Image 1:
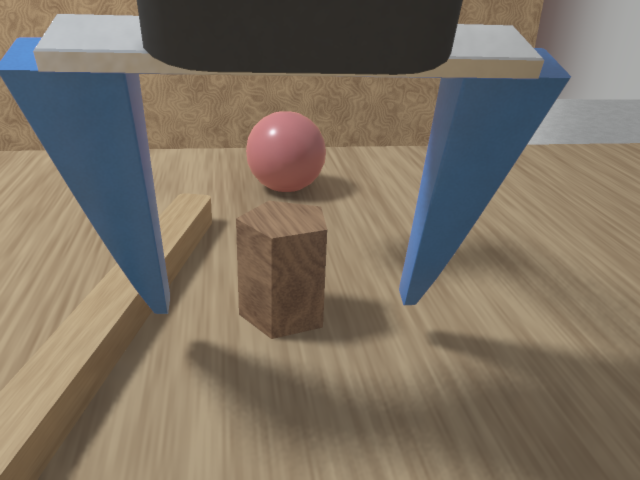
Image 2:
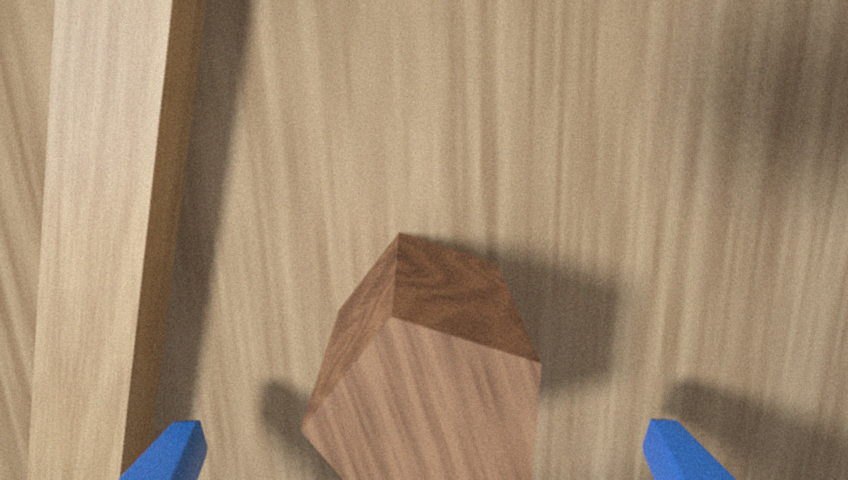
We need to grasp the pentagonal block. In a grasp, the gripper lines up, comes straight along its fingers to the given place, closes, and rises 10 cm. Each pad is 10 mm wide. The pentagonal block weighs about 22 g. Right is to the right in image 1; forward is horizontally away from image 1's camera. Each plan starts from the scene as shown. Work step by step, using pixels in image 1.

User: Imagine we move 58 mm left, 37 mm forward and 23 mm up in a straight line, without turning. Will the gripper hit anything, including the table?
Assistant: Path of the gripper's tip: (288, 301) to (152, 202)
Height above the table: 17 mm to 40 mm
After 40 mm, a finger hits the pentagonal block at (319, 232).
Answer: Yes

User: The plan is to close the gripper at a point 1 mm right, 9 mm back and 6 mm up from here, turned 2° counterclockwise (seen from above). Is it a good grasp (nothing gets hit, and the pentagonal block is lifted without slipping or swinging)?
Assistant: Open fingertips: (164, 306) and (406, 295)
Their height above the table: 23 mm
Way in: clear.
Between the pads: nothing. They close 5 mm to the side of it.
Answer: No

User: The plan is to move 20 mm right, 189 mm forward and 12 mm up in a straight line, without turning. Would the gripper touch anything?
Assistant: Path of the gripper's tip: (288, 301) to (332, 133)
Height above the table: 17 mm to 29 mm
After 150 mm, a finger hits the ball at (252, 152).
Answer: Yes

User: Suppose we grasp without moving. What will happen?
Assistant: Open fingertips: (169, 305) and (401, 298)
Their height above the table: 17 mm
Way in: clear.
The fingers overlap it by 15 mm from their tips.
They meet a corner or a slope.
That's too steep for friction to hold.
Answer: It slips out as the fingers close.

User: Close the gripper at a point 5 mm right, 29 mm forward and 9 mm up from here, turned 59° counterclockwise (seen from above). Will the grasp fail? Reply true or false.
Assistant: Open fingertips: (249, 295) and (342, 210)
Their height above the table: 26 mm
Way in: clear.
The fingers overlap it by 19 mm from their tips.
Width at the pads: 35 mm
Once gripped, the pads press on it head-on.
Weight: about 22 g
Center of mass: (284, 267)
The pads can hold that.
Answer: false

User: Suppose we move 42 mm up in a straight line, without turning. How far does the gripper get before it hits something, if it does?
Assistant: Path of the gripper's tip: (288, 301) to (289, 196)
Height above the table: 17 mm to 60 mm
Nothing is in the way.
Answer: All the way
